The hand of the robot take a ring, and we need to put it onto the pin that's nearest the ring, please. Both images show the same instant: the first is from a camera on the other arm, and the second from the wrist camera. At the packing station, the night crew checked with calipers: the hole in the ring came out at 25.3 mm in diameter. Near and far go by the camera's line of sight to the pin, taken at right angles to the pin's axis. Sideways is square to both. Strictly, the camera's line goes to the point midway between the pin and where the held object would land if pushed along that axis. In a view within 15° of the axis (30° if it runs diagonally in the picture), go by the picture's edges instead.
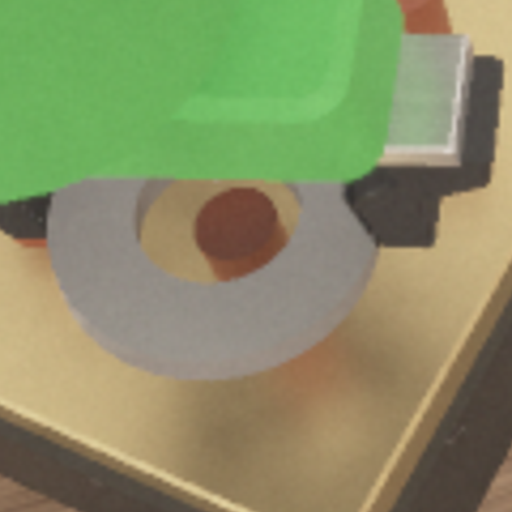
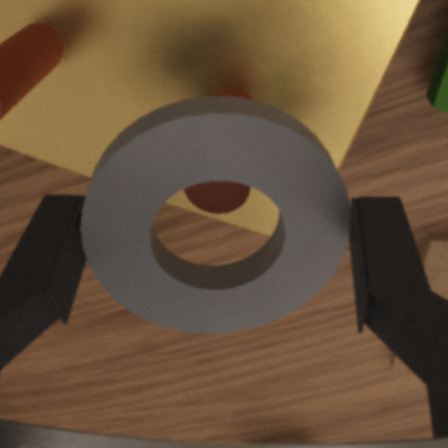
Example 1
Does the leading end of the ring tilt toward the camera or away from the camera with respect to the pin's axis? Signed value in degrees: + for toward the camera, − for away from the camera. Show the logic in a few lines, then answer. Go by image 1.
If it were straight, the ring would be seen about 33° from end-on
It's seen about 28° from end-on
Its tail end leans 33 - 28 = 5° toward the camera, so its leading end points away from the camera
So: -5
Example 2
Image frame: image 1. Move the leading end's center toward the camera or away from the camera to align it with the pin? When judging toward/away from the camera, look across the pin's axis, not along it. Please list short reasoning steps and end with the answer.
Image 1: leading end at (222, 232), pin at (235, 223)
Image 2: leading end at (215, 215), pin at (216, 185)
Let g be the gap along the axis, d the offset away from image 1's camera, and s the offset to the right in image 1
s ≈ -2.4 mm
In image 1 it looks -0.4 mm out along the axis: 0.55 g + 0.83 d + 0.01 s = -0.4
In image 2 it looks 5.8 mm out along the axis: 0.54 g - 0.54 d - 0.65 s = 5.8
Solving: g = 4.5 mm, d = -3.4 mm
So: away
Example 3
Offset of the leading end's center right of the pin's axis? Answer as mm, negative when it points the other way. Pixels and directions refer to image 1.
-2.4
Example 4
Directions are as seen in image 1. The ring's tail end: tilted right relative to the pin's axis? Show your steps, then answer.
Leading end at (222, 232)
10 mm back along its center line: (216, 203)
If it were straight, that would be at (205, 201)
The difference has a component of 9.1 px right
At about 6.74 px/mm, that's 9.1 / 6.74 = 1.4 mm
Its tail end leans asin(1.4 / 10) = 8° that way, so its leading end points left
So: yes
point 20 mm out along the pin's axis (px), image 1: (202, 160)
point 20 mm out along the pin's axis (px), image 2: (203, 247)
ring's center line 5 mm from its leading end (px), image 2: (217, 230)
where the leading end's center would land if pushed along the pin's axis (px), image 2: (217, 203)
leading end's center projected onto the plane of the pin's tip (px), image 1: (229, 245)
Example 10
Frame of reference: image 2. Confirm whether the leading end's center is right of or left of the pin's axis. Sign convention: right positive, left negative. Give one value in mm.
1.0
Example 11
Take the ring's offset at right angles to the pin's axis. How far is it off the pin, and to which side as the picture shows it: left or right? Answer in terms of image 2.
1.0 mm to the right
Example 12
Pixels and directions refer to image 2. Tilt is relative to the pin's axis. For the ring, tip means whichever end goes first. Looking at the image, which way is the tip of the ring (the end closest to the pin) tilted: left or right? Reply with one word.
left
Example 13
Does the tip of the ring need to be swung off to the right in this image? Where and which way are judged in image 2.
Yes.
